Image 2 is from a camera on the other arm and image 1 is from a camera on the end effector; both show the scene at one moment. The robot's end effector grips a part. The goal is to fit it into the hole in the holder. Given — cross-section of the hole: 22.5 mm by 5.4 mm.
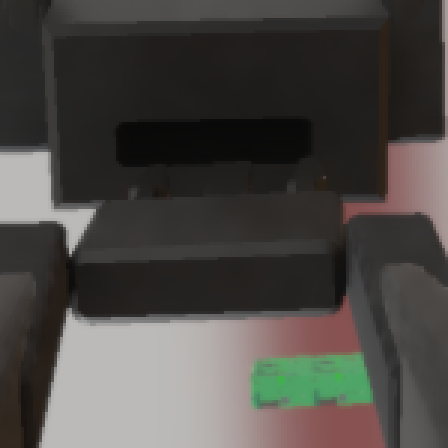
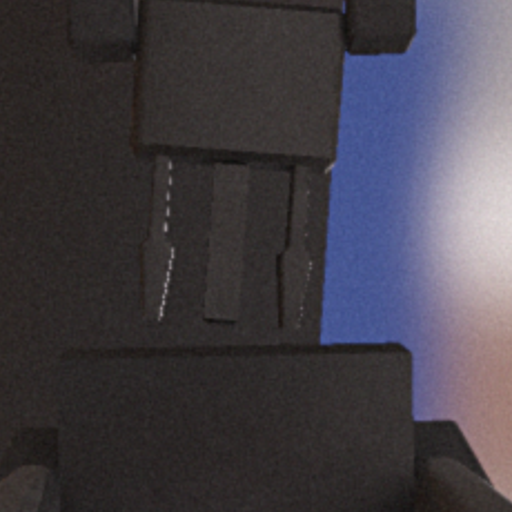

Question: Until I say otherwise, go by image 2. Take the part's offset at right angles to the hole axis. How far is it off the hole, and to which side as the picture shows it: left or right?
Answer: 2.1 mm to the left
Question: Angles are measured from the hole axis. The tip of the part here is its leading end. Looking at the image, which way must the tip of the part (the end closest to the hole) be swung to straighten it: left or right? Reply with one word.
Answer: right
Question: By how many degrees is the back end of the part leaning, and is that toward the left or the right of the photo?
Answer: 5.4°, toward the right.
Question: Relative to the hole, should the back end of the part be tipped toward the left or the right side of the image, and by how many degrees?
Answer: Toward the left side, 5.4 degrees
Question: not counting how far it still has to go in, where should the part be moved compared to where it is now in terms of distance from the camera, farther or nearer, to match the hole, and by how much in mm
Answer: nearer, 3.3 mm
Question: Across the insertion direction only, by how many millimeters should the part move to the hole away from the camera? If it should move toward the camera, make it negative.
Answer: -3.3 mm
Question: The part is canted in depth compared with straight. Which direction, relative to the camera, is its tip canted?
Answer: Away from the camera
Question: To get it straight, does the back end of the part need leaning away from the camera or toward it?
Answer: Away from the camera
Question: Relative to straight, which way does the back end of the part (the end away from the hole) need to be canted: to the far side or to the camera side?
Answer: Far side
